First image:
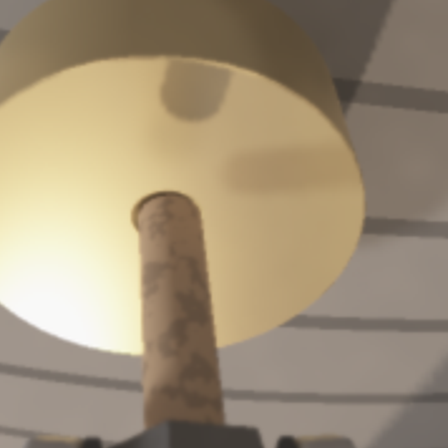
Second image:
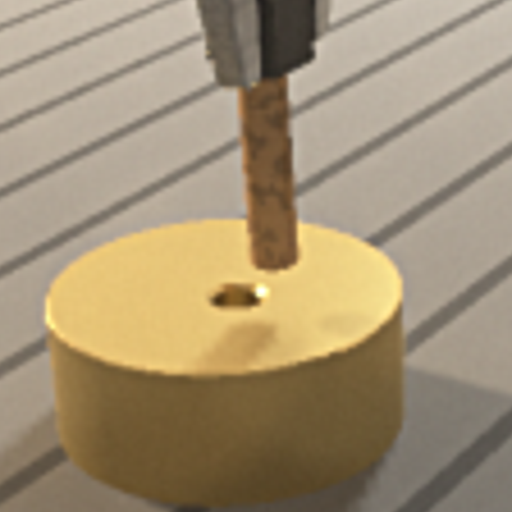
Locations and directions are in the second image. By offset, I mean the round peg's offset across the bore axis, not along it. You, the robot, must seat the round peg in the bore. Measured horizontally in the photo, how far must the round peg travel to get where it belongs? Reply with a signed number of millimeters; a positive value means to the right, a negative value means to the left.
-7.3 mm
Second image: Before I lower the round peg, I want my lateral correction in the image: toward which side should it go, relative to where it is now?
The left.
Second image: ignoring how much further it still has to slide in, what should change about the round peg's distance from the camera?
make it farther
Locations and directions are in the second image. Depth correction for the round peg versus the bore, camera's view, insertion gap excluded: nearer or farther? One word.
farther
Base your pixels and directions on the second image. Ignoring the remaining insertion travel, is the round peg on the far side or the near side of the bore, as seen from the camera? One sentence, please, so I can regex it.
It is on the near side.
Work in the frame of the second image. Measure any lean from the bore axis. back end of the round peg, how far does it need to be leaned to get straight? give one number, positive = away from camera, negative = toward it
+2°
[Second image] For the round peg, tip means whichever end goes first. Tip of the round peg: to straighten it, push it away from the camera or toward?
Toward
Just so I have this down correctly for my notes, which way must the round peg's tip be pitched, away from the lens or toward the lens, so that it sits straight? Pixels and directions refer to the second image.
Toward
